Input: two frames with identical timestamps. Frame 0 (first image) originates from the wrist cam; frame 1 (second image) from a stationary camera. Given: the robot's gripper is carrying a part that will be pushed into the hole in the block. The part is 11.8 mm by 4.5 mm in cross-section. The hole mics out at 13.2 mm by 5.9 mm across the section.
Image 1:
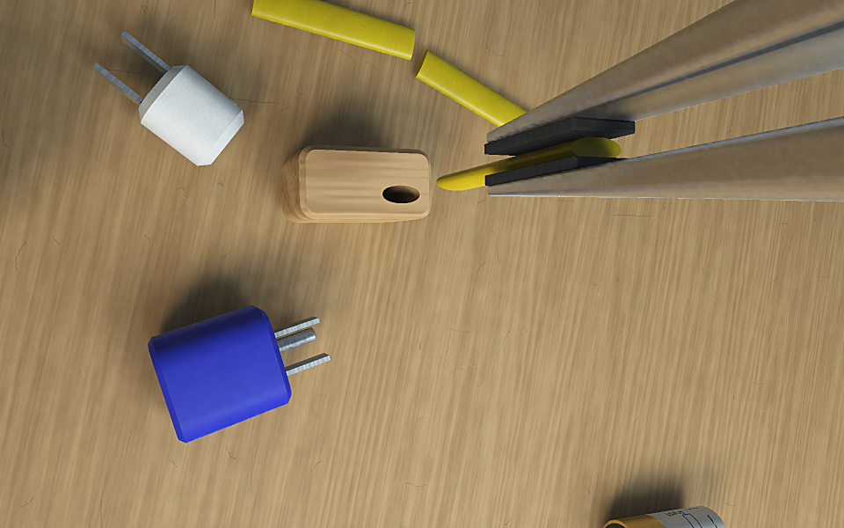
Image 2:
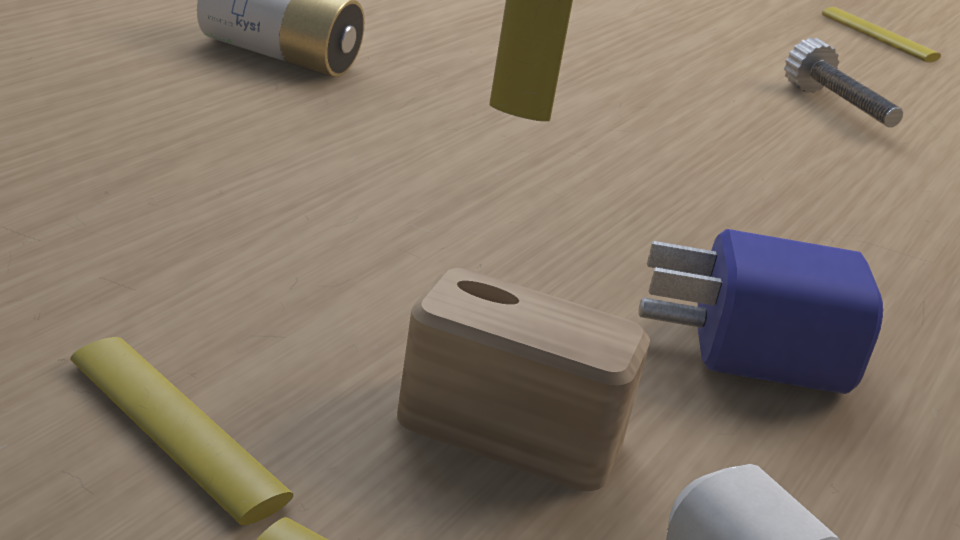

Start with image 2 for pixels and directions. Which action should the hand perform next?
It's lined up and straight, so push it straight in.
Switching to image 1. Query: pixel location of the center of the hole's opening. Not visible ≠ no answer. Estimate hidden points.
(401, 194)
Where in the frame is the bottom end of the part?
(456, 182)
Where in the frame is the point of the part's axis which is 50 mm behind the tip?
(570, 154)
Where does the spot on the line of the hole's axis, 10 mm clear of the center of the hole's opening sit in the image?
(413, 191)
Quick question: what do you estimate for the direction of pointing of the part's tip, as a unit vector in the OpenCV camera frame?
[-0.41, -0.01, 0.91]
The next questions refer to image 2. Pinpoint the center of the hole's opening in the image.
(487, 292)
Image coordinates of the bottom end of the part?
(519, 112)
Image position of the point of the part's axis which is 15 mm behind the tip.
(533, 33)
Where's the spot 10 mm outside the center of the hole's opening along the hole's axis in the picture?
(495, 249)
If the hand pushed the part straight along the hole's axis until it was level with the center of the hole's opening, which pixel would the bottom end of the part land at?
(487, 292)
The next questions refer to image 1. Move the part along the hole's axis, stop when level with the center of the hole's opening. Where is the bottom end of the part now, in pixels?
(401, 194)
